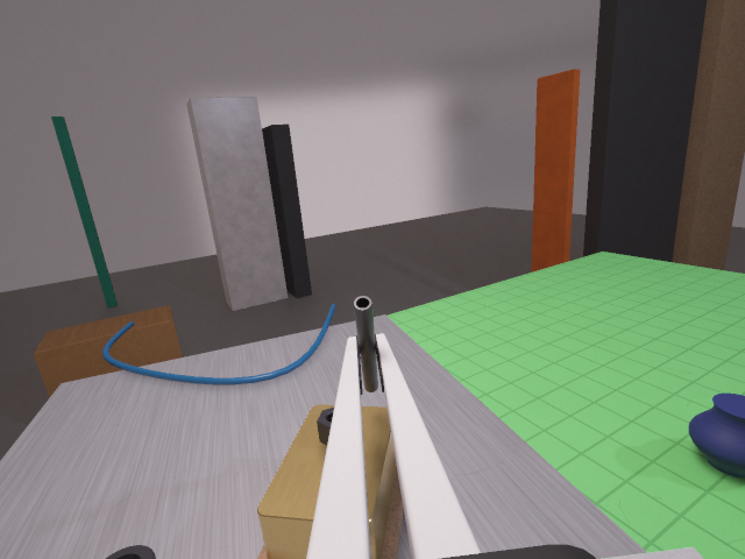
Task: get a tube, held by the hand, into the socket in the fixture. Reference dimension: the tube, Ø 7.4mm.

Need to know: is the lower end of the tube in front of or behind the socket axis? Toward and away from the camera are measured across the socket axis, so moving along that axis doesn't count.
behind
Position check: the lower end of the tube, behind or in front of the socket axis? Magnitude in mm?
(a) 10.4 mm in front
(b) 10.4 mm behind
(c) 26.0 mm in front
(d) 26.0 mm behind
b
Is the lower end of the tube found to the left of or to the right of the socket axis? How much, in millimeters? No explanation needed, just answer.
20.4 mm right
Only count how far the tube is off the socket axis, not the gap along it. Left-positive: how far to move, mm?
20.4 mm
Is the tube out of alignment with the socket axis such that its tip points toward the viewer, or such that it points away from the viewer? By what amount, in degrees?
32° away
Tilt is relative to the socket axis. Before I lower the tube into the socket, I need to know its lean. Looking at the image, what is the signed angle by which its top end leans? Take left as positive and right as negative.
2°
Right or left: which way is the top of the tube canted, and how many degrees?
Left, 2 degrees
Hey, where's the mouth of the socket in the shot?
[334, 416]
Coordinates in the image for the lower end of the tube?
[371, 385]
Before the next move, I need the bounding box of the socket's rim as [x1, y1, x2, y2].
[326, 411, 342, 421]
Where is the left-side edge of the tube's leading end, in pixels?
[364, 386]
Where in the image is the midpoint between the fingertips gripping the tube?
[366, 340]
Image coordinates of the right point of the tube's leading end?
[378, 384]
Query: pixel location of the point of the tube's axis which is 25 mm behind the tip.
[368, 361]
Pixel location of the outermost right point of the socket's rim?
[342, 414]
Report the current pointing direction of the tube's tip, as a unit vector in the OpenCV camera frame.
[0.04, 0.66, 0.75]
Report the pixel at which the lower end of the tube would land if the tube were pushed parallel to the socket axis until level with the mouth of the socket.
[372, 398]
